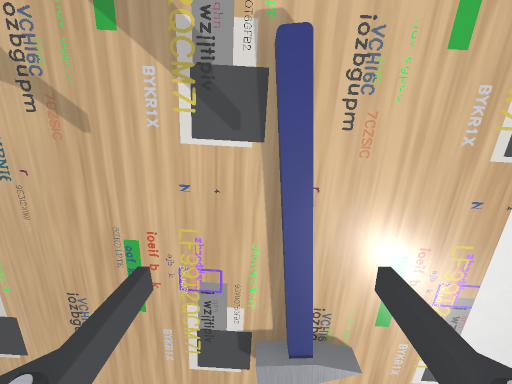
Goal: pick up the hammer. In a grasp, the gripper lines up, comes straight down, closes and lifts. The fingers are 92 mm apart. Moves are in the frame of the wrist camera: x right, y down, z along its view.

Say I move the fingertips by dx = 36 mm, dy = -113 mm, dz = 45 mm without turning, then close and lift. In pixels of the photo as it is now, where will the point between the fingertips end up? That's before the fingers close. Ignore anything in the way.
(319, 65)

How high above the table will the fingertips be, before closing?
7 mm

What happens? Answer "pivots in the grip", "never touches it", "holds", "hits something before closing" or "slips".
pivots in the grip

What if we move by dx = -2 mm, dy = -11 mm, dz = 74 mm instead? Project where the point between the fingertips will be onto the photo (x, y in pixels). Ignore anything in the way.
(256, 224)

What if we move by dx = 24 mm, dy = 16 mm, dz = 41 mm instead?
(300, 278)
